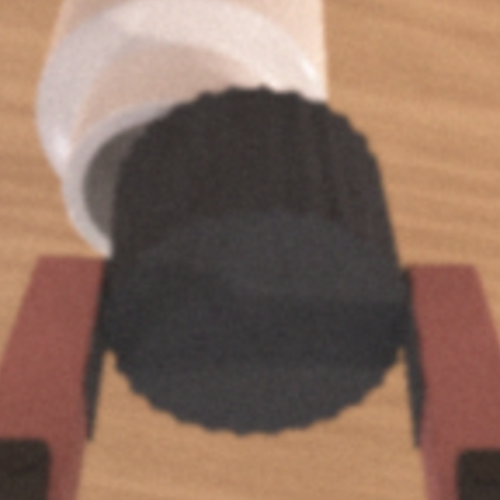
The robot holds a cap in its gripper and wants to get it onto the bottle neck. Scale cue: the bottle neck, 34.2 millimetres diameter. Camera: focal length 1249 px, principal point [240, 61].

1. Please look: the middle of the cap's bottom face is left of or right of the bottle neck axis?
Right
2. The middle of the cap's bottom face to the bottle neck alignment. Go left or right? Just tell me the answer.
Left
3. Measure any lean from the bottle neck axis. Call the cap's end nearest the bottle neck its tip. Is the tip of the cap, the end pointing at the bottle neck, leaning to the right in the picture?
No
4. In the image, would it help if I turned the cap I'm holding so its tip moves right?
Yes
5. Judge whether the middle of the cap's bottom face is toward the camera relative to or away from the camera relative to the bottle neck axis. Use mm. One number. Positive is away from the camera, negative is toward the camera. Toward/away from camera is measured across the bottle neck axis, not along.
-3
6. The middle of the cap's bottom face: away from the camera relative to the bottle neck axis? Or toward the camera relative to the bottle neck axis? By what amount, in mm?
3 mm toward
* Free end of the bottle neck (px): [173, 194]
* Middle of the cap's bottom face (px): [249, 196]
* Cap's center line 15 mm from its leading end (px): [253, 262]
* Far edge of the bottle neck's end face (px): [169, 276]
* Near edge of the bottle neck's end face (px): [178, 105]
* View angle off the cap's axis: 37.9°
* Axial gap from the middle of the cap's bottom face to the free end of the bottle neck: 2 mm
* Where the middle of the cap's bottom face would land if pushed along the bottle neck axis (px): [249, 186]
